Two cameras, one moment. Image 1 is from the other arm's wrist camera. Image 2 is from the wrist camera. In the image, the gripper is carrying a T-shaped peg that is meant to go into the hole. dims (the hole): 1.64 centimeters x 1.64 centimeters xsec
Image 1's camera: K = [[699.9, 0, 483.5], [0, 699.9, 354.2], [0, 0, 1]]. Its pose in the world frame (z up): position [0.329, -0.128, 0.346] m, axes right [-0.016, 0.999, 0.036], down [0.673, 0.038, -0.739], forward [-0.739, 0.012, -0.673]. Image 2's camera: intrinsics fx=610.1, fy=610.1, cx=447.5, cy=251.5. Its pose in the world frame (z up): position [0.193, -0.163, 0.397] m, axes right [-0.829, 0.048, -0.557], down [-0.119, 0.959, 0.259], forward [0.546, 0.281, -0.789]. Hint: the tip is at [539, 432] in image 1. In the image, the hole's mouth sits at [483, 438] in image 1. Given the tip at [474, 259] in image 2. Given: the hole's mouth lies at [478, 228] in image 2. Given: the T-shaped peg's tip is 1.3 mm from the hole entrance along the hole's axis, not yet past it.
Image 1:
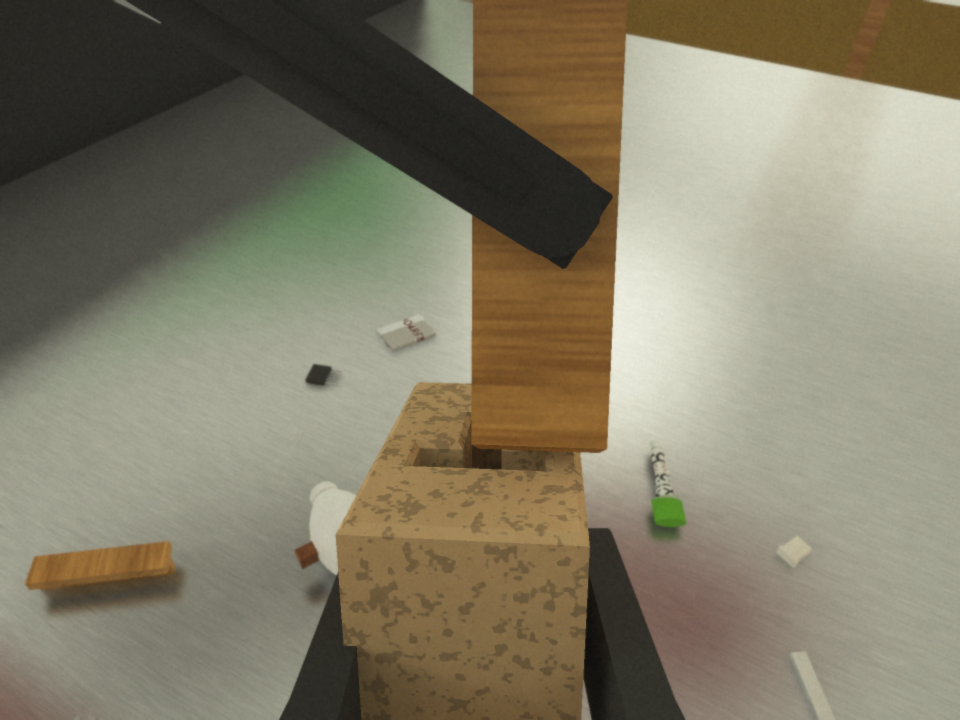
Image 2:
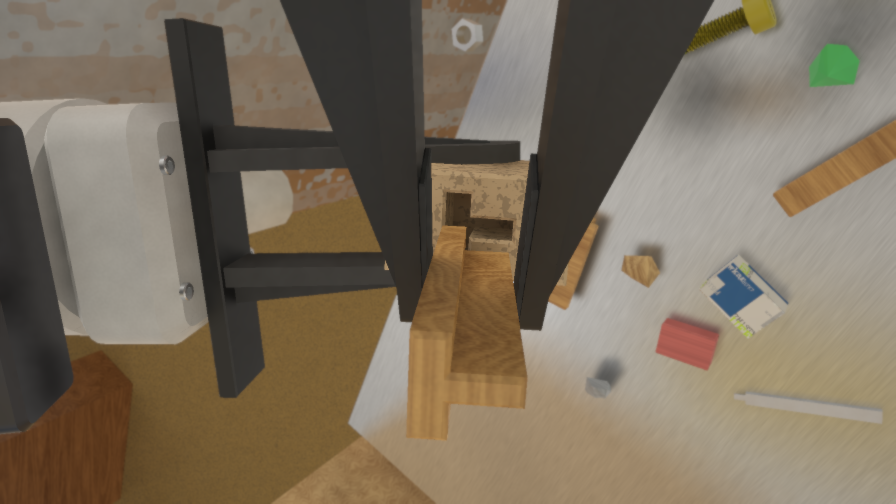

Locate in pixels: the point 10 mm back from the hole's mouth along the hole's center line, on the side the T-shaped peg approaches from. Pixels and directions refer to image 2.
[473, 238]
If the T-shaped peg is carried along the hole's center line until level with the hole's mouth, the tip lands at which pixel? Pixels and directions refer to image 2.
[474, 257]
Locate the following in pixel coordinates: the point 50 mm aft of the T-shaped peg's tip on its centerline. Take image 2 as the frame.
[469, 340]
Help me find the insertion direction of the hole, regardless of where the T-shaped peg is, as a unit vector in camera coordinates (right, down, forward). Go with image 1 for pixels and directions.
[0.00, 0.95, 0.30]
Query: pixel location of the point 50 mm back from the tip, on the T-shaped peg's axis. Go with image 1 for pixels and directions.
[549, 20]
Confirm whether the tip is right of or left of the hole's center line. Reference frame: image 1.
right
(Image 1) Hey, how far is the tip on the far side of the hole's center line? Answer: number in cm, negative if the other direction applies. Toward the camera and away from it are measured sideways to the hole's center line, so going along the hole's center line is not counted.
-0.07
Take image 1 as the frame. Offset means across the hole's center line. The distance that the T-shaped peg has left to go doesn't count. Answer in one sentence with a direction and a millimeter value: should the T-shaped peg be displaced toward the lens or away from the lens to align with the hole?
It should be displaced 0.7 mm away from the lens.
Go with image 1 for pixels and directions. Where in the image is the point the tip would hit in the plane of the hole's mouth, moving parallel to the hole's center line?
[539, 441]
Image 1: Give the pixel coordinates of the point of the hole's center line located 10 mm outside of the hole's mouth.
[483, 366]
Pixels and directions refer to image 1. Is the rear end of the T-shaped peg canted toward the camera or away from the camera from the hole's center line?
away
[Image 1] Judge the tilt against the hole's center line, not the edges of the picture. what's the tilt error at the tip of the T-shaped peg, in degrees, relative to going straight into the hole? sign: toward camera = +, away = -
+5.7°
